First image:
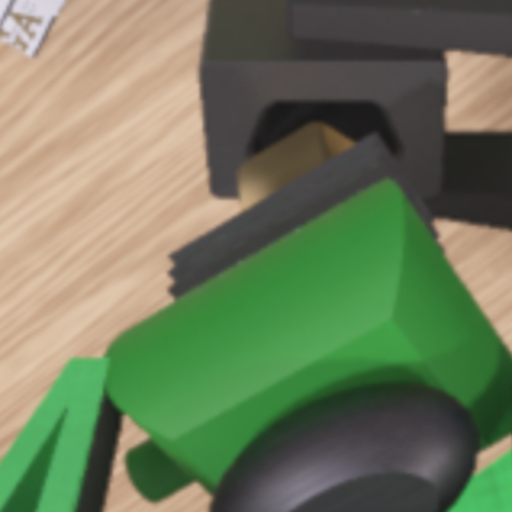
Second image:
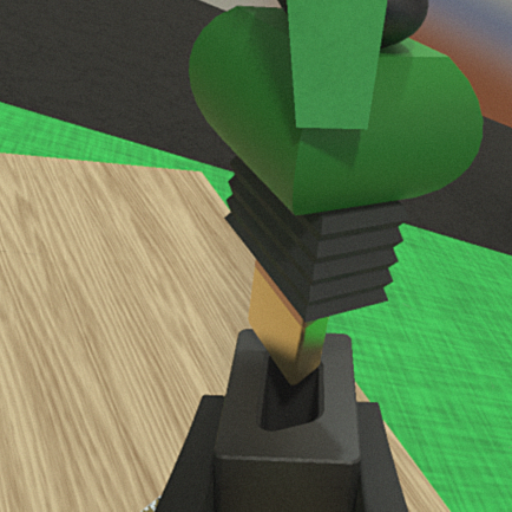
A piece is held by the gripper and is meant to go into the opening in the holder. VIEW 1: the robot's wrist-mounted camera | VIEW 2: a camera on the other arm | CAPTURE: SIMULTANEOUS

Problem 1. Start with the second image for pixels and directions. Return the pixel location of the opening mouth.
(292, 385)

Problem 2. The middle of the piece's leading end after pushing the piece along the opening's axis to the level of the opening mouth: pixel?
(284, 367)

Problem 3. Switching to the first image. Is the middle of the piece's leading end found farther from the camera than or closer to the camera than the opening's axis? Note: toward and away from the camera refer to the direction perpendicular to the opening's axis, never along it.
Farther

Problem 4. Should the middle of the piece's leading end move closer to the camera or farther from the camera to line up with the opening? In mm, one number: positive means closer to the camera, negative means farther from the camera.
2

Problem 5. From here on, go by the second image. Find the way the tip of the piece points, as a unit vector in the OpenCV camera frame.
[-0.16, 0.89, 0.43]

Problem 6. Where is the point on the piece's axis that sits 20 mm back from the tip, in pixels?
(298, 268)

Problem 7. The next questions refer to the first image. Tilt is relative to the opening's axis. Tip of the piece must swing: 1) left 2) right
2

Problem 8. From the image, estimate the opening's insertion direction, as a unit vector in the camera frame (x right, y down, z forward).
[-0.06, -0.66, 0.75]

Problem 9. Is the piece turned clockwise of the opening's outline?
No.

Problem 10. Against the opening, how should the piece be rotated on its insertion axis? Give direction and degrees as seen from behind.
Clockwise 31°

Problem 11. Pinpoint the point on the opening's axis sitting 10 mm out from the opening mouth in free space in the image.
(325, 169)

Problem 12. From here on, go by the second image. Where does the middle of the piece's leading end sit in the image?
(285, 347)

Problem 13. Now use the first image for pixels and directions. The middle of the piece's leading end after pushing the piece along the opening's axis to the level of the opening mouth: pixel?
(290, 144)

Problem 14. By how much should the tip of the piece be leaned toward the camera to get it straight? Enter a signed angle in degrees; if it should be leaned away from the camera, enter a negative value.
5°

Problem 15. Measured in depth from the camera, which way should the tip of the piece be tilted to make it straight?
Toward the camera

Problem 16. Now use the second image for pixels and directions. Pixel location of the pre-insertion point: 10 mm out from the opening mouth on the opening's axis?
(294, 344)

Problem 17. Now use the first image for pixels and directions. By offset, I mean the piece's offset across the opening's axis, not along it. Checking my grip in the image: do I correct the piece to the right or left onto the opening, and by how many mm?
Right, 6 mm

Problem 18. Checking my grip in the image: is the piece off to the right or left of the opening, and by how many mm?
Left, 6 mm

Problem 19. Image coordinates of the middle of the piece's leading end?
(290, 161)

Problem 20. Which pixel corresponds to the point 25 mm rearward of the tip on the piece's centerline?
(304, 246)

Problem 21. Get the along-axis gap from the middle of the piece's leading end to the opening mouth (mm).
5

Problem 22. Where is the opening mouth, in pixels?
(325, 134)

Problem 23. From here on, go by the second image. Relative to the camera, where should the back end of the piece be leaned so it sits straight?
Away from the camera

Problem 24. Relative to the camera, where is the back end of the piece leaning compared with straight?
Toward the camera
